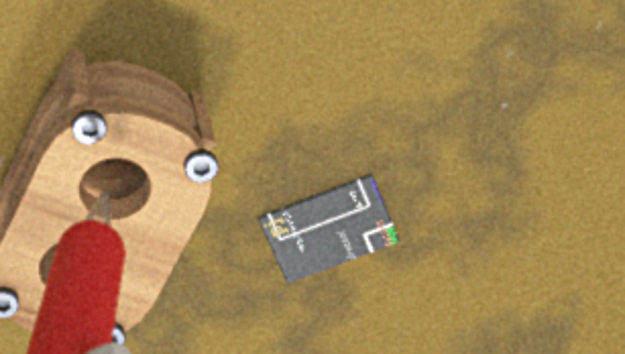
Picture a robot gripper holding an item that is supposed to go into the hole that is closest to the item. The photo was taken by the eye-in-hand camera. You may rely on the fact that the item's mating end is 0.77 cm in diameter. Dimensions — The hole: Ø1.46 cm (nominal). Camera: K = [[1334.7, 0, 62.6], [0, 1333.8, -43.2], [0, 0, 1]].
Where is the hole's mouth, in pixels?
[115, 188]
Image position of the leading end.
[104, 194]
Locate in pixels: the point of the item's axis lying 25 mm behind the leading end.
[92, 247]
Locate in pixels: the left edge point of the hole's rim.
[78, 193]
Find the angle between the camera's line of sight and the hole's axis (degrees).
34
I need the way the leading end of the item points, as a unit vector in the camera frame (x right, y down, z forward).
[0.11, -0.19, 0.98]
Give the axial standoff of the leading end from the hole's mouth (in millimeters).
10.8
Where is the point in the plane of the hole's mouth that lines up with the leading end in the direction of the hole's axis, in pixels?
[101, 163]
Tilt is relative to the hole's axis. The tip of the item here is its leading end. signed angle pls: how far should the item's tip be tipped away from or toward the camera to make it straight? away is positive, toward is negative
-14°
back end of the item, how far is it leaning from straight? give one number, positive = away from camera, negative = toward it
-14°
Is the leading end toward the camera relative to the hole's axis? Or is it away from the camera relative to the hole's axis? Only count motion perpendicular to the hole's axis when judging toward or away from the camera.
toward
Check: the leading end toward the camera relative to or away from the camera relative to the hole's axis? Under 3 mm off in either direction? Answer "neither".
toward
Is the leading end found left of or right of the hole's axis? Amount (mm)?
2.2 mm left
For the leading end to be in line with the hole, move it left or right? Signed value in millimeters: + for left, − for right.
-2.2
